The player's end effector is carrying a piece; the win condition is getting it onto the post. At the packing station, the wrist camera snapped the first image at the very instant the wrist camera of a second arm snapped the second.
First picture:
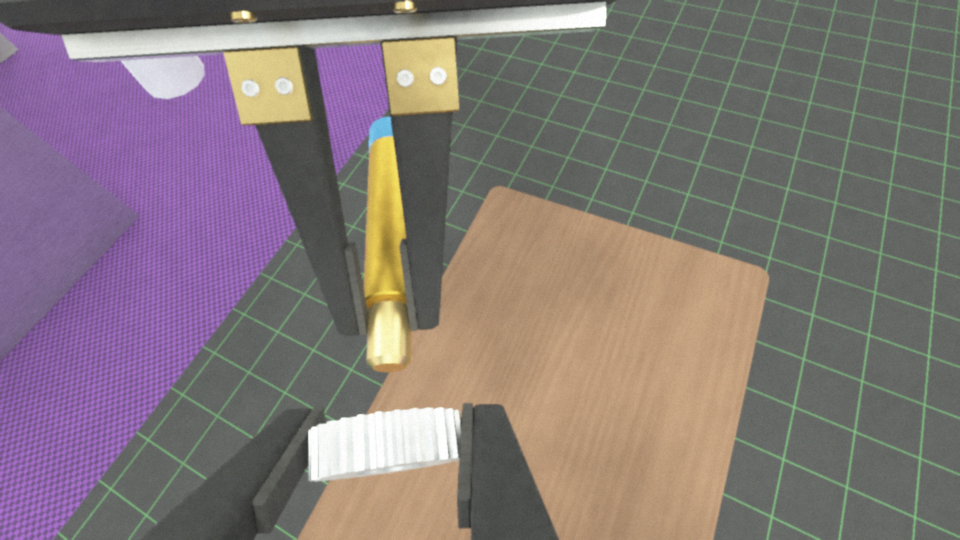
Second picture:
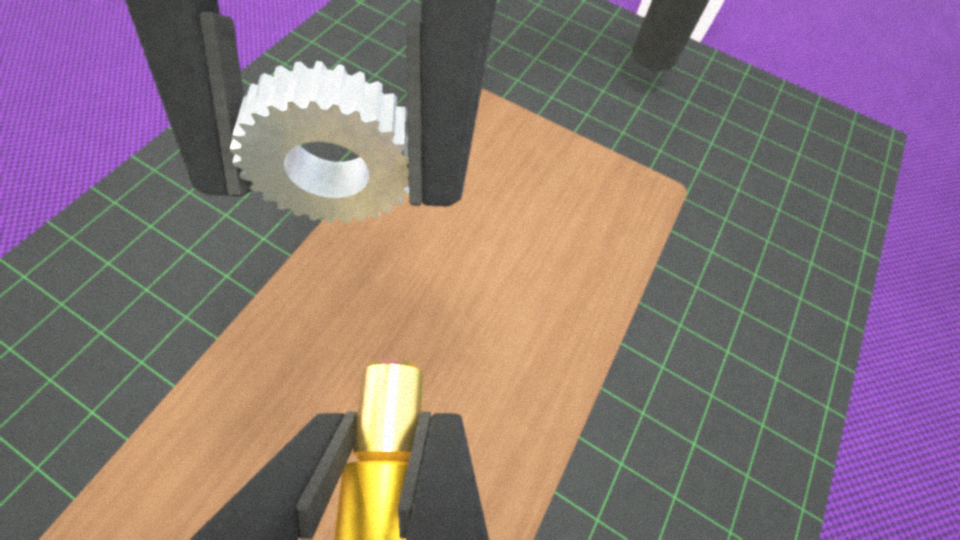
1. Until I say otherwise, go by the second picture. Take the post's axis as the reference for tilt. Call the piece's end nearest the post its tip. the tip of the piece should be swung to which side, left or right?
left

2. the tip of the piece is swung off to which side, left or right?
right

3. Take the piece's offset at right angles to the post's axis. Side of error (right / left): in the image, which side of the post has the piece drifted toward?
Left

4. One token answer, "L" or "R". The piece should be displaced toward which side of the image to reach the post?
R

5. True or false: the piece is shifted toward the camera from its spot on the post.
True

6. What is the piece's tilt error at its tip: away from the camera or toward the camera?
The tip is off by 4° toward the camera.

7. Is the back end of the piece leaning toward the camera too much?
No

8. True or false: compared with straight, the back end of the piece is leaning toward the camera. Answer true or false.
false
